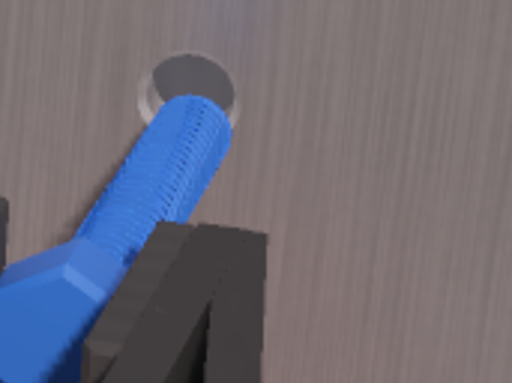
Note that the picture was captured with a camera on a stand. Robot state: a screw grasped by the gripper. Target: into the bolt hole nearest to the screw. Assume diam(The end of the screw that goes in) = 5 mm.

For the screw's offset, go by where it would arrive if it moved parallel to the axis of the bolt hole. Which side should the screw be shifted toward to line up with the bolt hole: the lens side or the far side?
the far side
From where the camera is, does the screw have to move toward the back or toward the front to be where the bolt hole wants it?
back
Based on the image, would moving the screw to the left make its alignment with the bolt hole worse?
No
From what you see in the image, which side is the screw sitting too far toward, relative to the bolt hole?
The right
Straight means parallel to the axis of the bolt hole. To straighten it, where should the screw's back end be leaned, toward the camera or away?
It should be leaned away from the camera.
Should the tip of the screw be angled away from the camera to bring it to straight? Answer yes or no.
no
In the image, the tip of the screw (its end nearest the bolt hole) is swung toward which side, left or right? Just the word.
right
